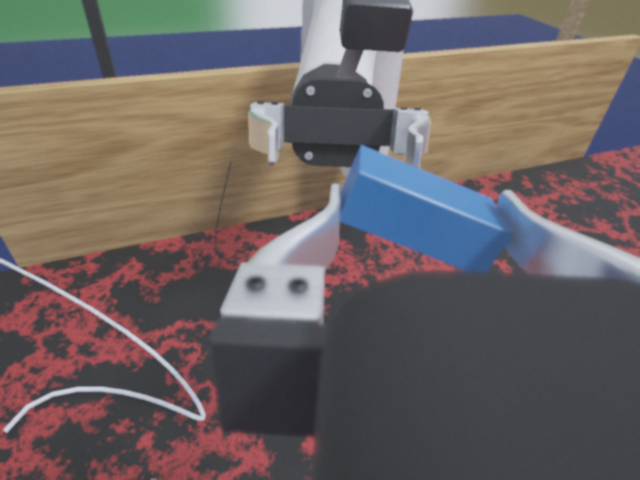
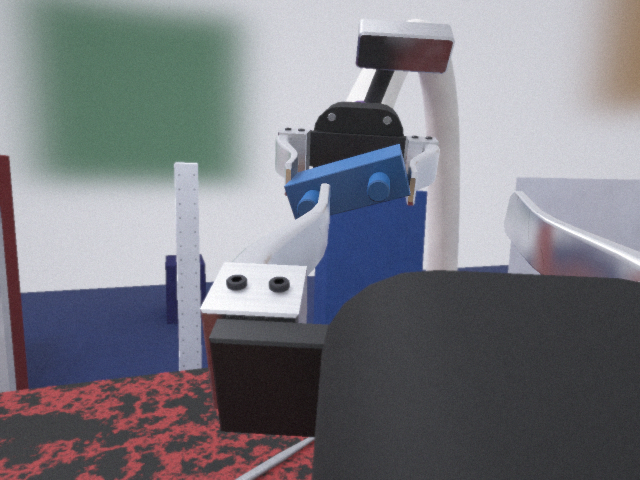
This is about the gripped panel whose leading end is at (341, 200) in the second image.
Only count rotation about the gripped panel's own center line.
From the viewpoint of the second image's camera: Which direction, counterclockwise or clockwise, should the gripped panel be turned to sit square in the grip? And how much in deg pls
20° clockwise
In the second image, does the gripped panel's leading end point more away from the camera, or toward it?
toward
